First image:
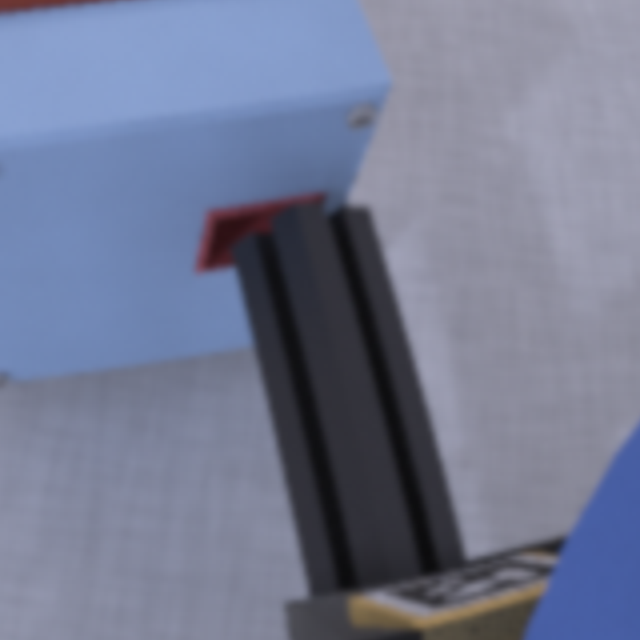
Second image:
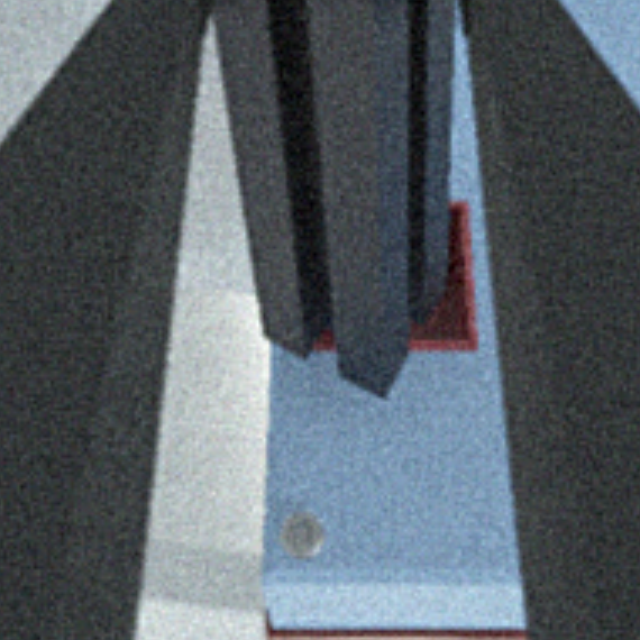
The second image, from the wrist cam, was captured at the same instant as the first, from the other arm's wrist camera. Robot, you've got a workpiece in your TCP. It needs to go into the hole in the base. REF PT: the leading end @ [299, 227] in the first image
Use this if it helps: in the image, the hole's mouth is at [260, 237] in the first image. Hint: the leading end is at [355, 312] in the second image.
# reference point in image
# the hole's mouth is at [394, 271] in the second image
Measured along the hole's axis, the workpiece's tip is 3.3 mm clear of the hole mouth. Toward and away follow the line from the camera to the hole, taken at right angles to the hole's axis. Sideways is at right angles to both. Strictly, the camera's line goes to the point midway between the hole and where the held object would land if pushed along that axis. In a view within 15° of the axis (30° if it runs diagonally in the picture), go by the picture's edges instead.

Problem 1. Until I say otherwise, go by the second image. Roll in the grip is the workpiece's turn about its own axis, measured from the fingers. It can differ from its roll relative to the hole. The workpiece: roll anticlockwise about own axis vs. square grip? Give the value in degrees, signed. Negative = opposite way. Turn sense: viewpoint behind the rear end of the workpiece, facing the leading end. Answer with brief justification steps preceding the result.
Across its leading end, its midline runs from [296, 284] to [416, 341]
Square in the fingers, that would run from [287, 313] to [423, 311]
So it's rolled about 29° clockwise
So: -29
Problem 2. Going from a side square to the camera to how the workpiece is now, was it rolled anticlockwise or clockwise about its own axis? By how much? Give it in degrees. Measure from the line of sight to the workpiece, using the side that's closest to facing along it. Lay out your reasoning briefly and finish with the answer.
Across its leading end, its midline runs from [296, 284] to [416, 341]
Square to the camera, that would run from [287, 316] to [423, 308]
So it's rolled about 31° clockwise
So: 31° clockwise
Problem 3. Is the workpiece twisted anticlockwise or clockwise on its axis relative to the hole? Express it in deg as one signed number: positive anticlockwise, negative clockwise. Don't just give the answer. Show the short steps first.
Across its leading end, its midline runs from [296, 284] to [416, 341]
Matched to the hole, that would run from [287, 313] to [423, 311]
So it's rolled about 29° clockwise
So: -29
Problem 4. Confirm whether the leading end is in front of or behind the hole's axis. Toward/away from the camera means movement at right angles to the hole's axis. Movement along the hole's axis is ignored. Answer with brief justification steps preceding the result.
The second image: leading end at [355, 312], hole at [394, 271]
The first image: leading end at [299, 227], hole at [260, 237]
Let g be the gap along the axis, d the offset away from the second image's camera, and s the offset to the right in the second image
s ≈ -5.8 mm
In the second image it looks -6.1 mm out along the axis: 0.42 g + 0.91 d + 0.03 s = -6.1
In the first image it looks 0.3 mm out along the axis: 0.89 g + 0.43 d - 0.13 s = 0.3
Solving: g = 3.4 mm, d = -8.1 mm
So: in front
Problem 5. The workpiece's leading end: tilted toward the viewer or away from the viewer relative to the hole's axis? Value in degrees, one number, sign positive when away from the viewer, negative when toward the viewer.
-7
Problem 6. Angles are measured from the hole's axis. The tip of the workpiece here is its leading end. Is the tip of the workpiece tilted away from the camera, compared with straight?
No
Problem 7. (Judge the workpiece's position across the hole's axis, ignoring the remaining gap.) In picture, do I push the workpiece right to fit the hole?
Yes
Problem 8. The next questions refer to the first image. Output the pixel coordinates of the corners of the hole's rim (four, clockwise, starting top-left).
[214, 218], [320, 201], [300, 254], [202, 271]
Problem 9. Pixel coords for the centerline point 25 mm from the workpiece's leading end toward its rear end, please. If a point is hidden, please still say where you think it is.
[332, 347]
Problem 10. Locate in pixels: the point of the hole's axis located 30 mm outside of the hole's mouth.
[296, 372]
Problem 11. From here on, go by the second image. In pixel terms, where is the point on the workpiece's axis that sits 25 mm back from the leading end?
[350, 216]
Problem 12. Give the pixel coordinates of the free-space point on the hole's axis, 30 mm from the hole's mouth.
[398, 175]
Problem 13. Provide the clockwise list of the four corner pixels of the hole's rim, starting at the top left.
[325, 207], [461, 207], [469, 339], [324, 339]
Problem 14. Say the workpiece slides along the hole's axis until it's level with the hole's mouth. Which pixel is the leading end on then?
[355, 321]
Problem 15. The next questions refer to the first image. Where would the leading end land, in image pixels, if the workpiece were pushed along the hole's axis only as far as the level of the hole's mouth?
[295, 212]
